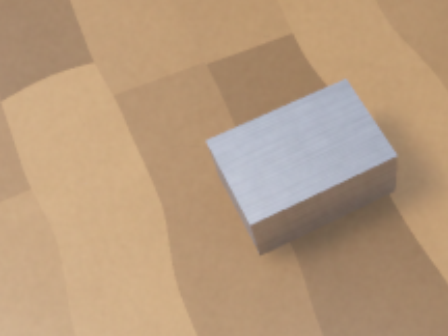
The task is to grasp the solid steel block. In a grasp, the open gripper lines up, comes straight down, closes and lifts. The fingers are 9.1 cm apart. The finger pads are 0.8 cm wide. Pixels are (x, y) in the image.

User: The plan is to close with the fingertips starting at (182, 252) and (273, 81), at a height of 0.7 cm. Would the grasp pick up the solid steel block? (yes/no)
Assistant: no
